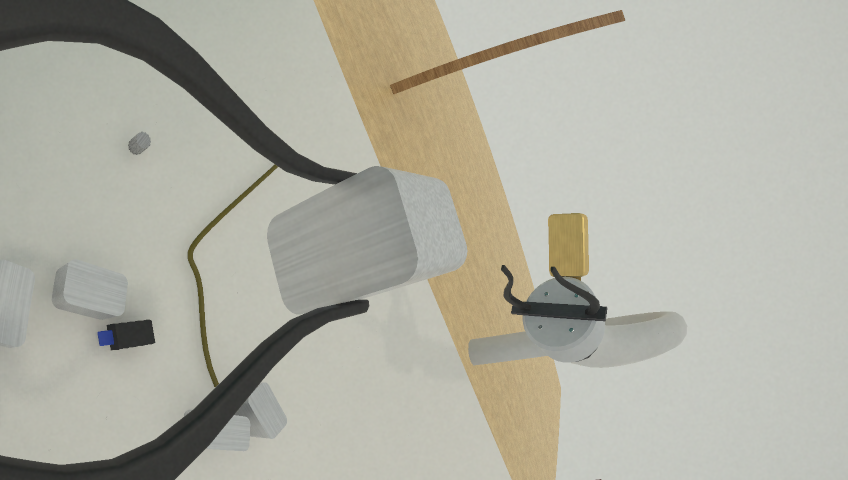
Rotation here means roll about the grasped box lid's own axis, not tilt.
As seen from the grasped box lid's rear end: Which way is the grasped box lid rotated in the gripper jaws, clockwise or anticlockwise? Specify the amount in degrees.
16 degrees anticlockwise
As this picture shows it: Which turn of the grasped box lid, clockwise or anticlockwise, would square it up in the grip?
Clockwise
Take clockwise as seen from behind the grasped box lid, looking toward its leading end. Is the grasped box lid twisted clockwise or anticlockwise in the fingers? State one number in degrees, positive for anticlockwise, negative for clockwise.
16
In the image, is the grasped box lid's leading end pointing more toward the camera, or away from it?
Away
